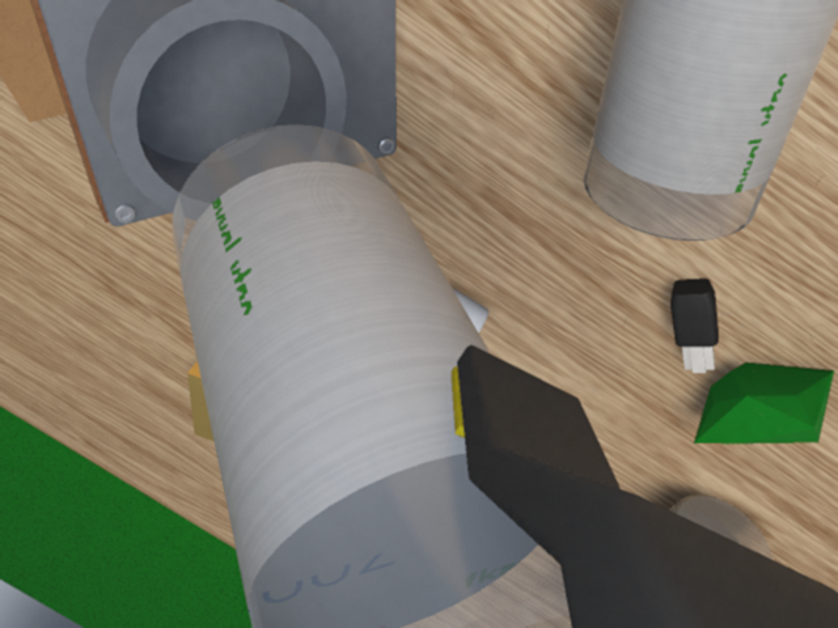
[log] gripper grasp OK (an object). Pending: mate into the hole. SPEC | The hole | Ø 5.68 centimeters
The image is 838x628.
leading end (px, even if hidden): [285, 218]
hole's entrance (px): [237, 118]
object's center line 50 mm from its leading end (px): [339, 357]
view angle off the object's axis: 38°
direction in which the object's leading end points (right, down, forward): [-0.35, -0.66, 0.66]
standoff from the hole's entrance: 45.2 mm
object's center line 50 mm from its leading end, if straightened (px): [374, 335]
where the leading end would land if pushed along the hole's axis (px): [228, 144]
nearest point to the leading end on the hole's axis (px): [297, 190]

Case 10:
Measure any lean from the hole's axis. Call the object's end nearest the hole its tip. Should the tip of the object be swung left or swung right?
It should be swung left.

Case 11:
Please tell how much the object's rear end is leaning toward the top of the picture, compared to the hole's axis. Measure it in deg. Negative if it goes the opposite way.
-4

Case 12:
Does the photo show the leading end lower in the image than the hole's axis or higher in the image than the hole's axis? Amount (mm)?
lower, 7.0 mm

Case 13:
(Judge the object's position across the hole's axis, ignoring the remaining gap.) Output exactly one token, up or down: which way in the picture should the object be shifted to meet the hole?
up
